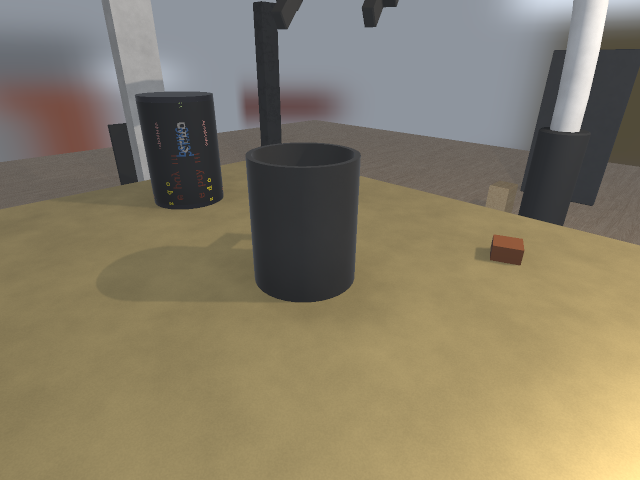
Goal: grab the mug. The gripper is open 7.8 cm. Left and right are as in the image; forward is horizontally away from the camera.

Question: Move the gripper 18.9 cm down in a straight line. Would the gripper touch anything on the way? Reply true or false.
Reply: true
